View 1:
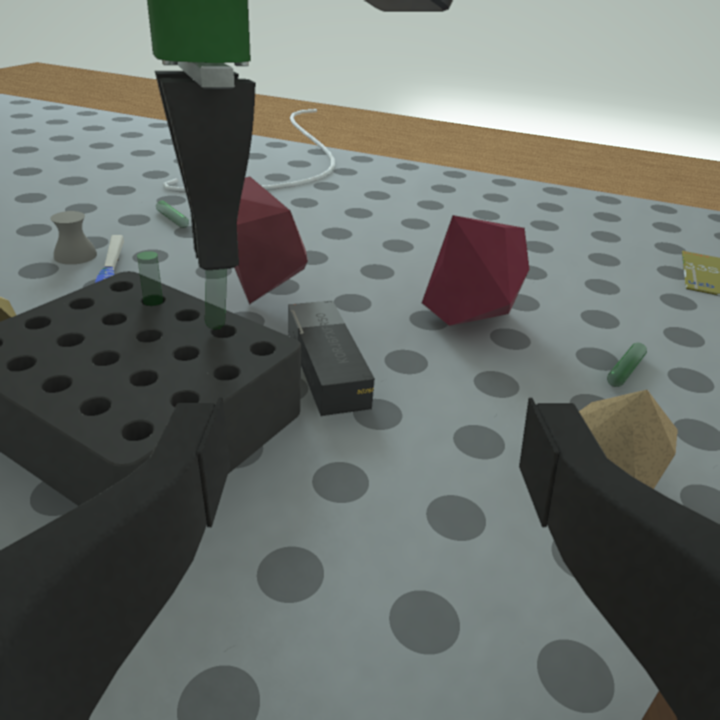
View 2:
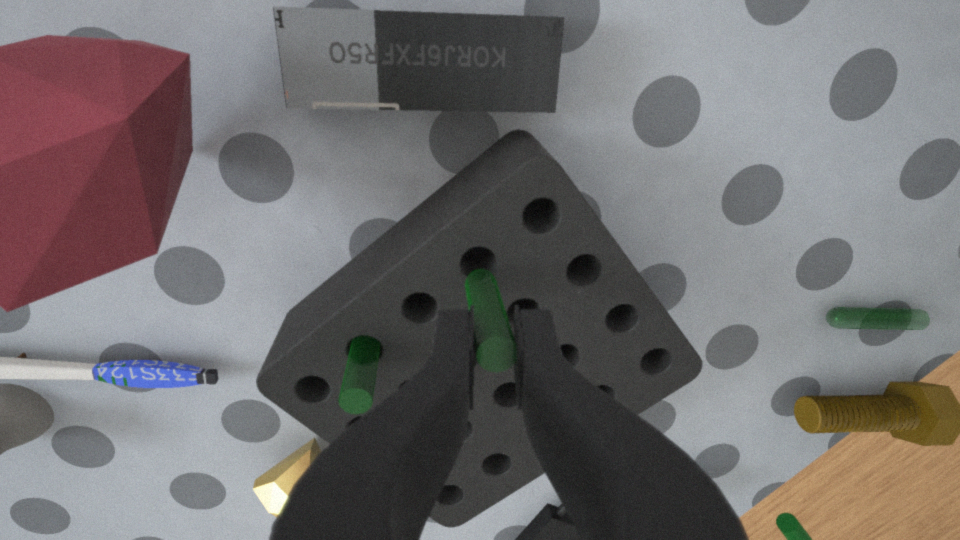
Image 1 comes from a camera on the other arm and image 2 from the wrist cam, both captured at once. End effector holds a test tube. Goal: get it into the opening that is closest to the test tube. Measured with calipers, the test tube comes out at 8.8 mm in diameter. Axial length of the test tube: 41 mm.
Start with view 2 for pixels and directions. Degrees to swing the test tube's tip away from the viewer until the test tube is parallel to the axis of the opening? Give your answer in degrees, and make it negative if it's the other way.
-5
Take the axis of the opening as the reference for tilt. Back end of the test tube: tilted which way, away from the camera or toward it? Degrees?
Toward the camera, 5°
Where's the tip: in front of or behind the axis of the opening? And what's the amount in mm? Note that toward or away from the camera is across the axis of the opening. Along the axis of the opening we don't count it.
Behind, 3.6 mm
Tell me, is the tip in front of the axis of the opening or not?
No
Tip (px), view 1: (214, 328)
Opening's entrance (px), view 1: (223, 331)
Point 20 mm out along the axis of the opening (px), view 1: (221, 290)
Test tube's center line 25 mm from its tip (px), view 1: (216, 276)
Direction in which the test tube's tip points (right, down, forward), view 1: [-0.14, 0.84, 0.52]
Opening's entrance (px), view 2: (478, 264)
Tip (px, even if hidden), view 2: (479, 278)
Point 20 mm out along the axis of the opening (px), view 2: (486, 298)
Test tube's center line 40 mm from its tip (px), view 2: (496, 350)
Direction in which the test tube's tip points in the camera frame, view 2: [-0.09, -0.36, 0.93]
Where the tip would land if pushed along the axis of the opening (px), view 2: (478, 275)
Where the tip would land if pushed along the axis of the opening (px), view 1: (215, 332)
